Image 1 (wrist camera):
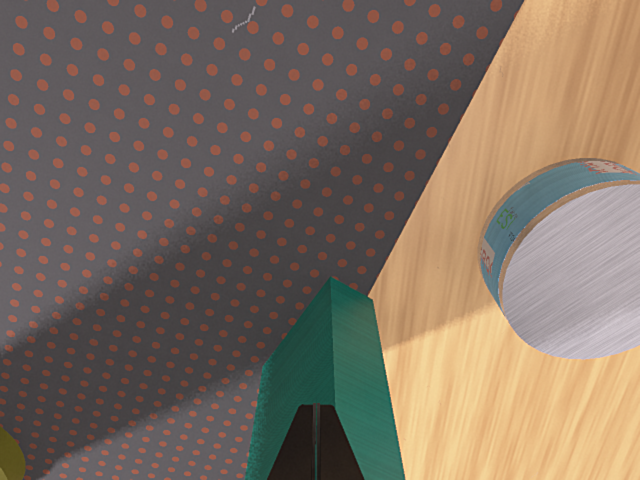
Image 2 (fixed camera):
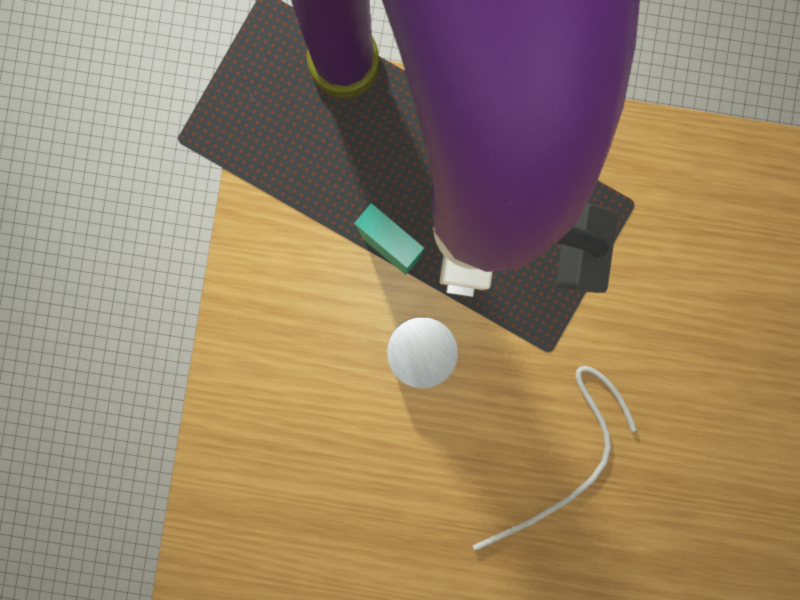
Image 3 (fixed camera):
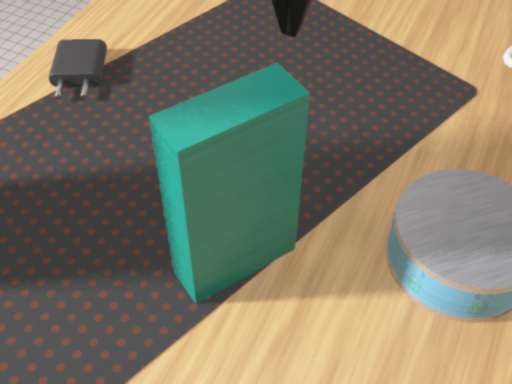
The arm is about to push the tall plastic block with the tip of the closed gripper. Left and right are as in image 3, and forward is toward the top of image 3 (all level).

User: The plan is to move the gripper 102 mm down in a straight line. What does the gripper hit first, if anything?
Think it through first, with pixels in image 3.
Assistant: Path of the gripper's tip: (290, 33) to (282, 165)
Height above the table: 118 mm to 17 mm
Nothing is in the way.
Answer: Nothing
